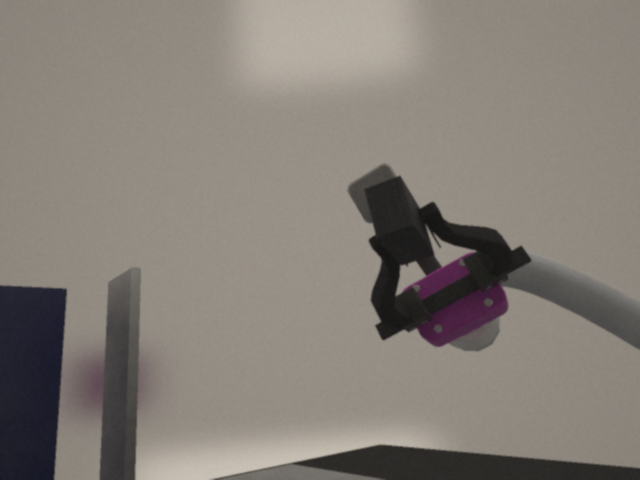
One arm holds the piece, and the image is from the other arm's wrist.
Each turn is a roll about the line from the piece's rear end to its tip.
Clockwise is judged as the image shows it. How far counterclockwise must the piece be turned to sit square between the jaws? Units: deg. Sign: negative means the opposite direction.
12.9
